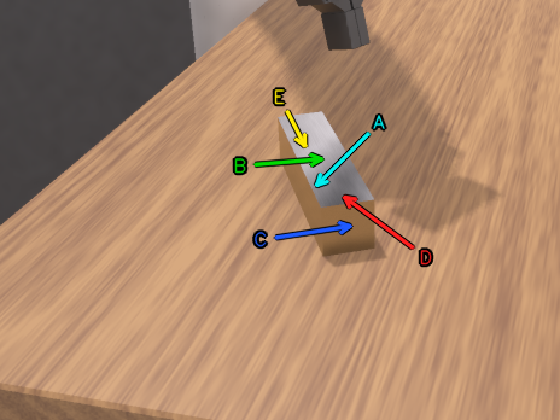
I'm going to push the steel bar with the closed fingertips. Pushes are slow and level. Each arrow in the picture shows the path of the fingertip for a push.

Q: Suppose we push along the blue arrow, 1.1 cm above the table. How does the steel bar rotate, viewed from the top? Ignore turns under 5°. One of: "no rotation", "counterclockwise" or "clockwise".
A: counterclockwise
